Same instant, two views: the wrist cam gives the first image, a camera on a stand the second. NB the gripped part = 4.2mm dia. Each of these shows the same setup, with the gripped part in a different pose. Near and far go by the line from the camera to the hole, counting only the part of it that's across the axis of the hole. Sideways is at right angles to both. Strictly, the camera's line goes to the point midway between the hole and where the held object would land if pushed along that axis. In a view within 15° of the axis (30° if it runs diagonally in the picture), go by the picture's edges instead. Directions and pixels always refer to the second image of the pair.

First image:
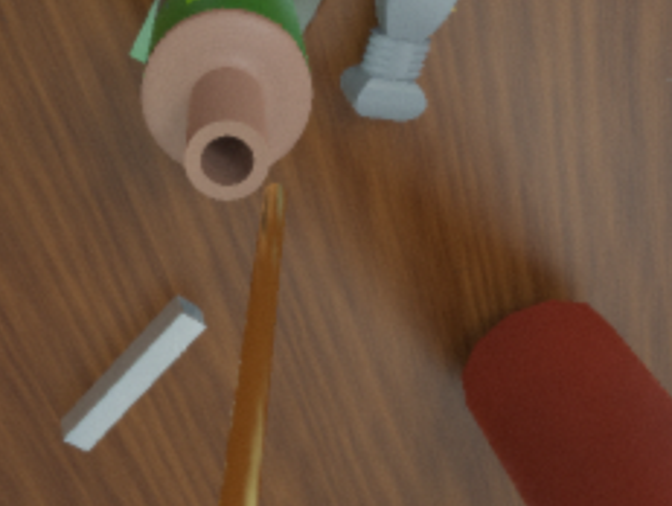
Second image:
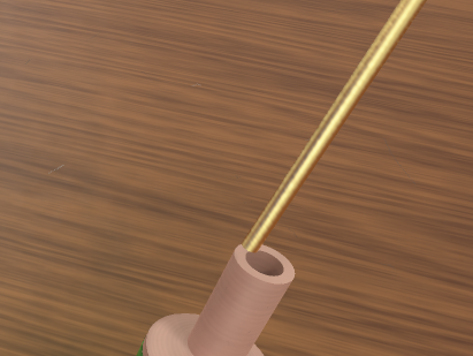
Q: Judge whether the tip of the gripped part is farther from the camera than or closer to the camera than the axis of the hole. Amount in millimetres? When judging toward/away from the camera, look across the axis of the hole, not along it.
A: 8.0 mm closer
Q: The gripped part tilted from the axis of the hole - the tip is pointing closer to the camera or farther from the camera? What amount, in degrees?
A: 4° closer
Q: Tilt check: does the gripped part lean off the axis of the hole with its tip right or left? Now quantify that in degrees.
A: 4° left

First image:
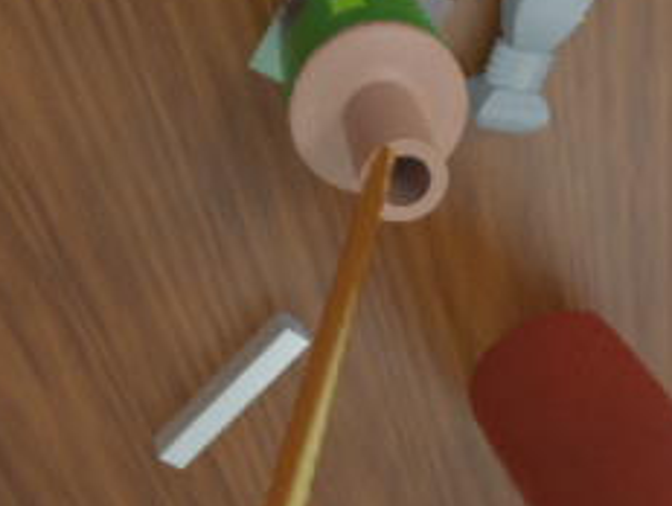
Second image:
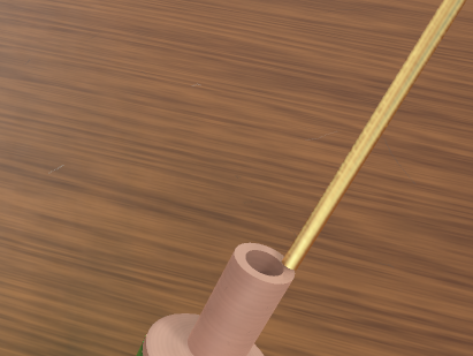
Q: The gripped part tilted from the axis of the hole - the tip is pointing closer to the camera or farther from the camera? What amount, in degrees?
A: 13° closer
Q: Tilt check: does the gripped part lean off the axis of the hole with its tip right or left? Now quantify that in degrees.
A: 1° left

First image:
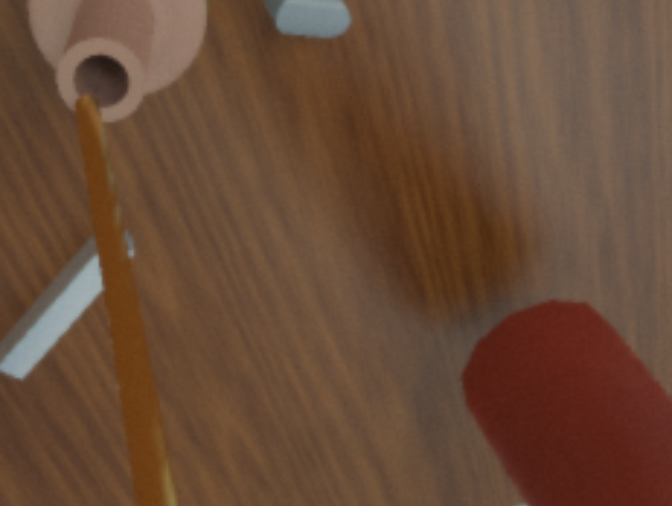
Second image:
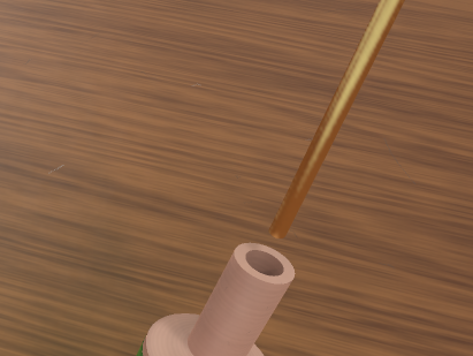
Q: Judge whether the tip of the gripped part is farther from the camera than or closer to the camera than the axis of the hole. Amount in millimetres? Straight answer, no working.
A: 1.9 mm farther
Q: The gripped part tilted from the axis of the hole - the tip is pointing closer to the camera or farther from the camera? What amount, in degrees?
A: 10° farther
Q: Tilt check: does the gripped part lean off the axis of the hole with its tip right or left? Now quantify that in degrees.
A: 2° right

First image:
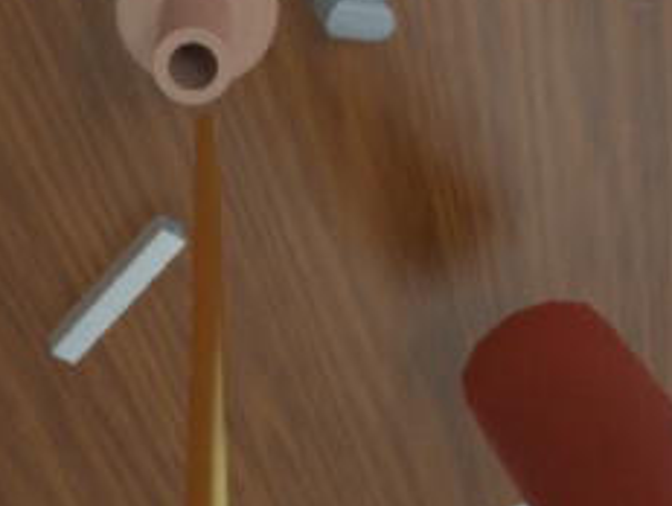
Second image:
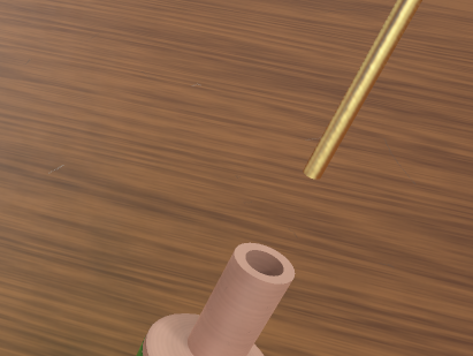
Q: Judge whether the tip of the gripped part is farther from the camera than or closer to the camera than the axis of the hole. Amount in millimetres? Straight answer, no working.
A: 3.1 mm closer
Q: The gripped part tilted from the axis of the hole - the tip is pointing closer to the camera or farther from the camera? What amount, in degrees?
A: 1° farther
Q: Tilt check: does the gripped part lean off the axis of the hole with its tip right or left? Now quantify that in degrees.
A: 0°

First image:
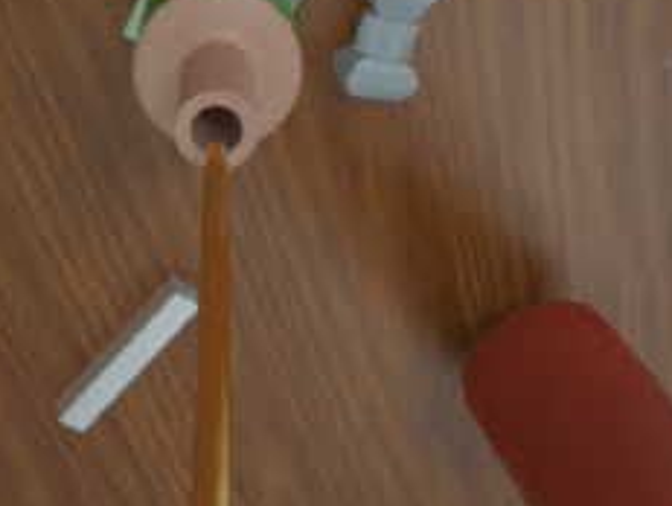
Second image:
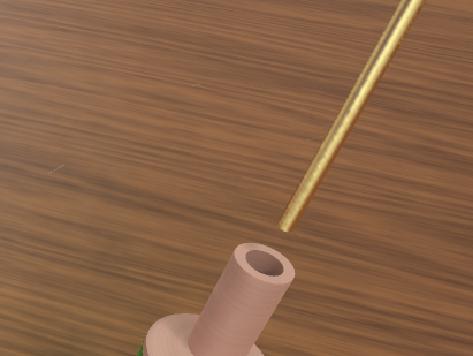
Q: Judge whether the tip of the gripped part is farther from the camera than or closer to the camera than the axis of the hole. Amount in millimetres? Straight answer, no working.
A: 0.0 mm
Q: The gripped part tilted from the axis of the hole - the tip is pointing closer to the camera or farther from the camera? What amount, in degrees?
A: 0°
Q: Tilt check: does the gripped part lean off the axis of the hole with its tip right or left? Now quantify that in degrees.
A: 0°

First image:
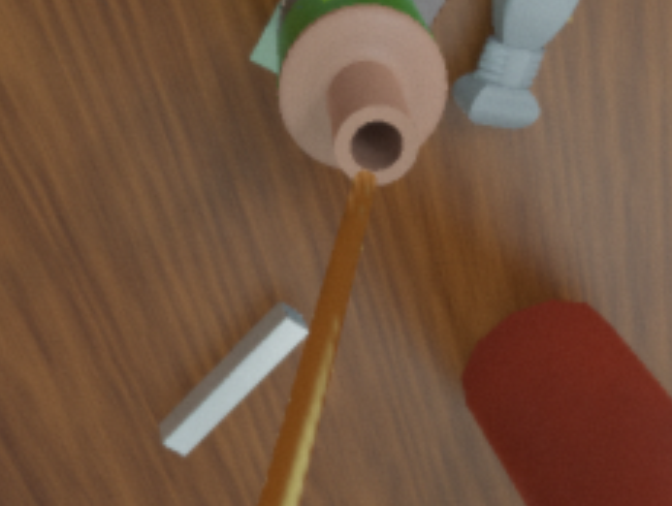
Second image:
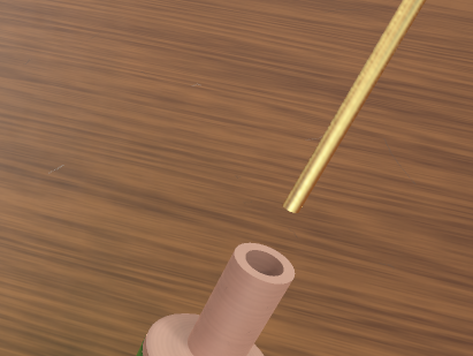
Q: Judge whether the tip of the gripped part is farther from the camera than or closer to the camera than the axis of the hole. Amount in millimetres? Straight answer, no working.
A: 3.4 mm farther
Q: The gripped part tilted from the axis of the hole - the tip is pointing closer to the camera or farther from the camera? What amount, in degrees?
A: 10° closer
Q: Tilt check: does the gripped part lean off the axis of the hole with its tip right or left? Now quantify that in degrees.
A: 1° left
